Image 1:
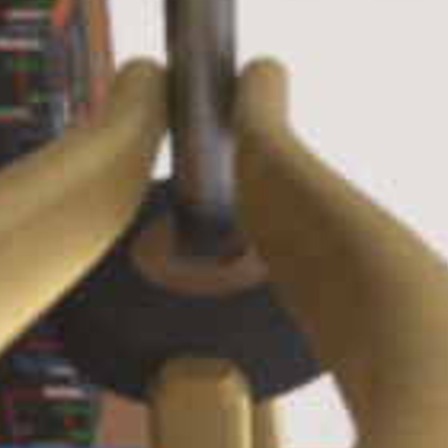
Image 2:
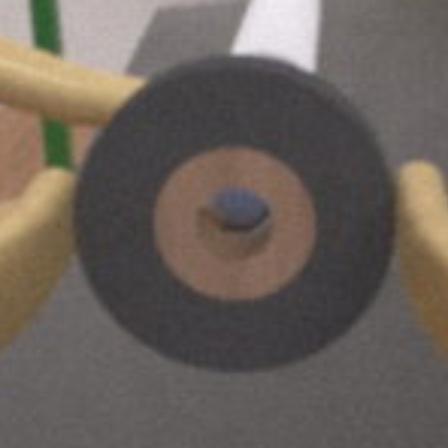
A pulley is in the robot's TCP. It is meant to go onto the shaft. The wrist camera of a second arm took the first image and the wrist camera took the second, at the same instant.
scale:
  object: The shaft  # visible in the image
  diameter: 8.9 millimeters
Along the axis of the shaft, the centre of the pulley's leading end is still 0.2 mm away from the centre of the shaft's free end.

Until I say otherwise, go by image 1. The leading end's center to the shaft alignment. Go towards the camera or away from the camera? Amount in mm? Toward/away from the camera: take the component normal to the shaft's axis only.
0.0 mm
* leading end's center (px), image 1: (208, 248)
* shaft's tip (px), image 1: (208, 247)
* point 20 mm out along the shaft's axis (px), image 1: (213, 373)
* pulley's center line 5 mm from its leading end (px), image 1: (209, 280)
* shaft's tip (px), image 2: (240, 201)
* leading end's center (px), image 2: (240, 202)
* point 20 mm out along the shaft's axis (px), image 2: (228, 254)
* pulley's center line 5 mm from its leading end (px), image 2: (237, 214)
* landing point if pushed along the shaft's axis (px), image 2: (240, 201)
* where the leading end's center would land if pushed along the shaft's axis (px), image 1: (208, 247)

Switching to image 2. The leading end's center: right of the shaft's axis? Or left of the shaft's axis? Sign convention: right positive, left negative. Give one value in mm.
0.0
